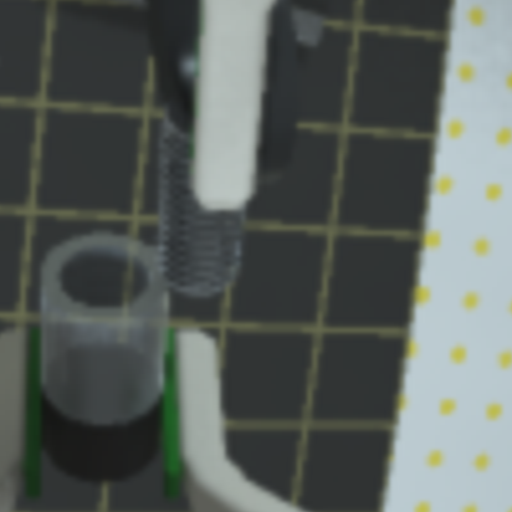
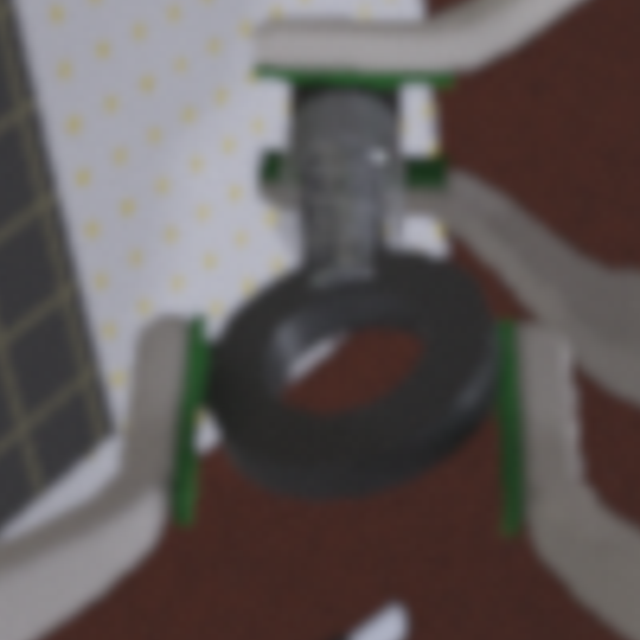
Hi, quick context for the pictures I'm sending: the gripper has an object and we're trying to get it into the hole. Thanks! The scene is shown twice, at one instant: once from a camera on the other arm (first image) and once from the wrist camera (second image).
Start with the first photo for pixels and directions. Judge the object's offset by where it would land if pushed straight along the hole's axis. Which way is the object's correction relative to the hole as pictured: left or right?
Left
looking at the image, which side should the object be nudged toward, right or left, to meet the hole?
left
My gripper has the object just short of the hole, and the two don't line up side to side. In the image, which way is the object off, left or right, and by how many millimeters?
Right, 9 mm
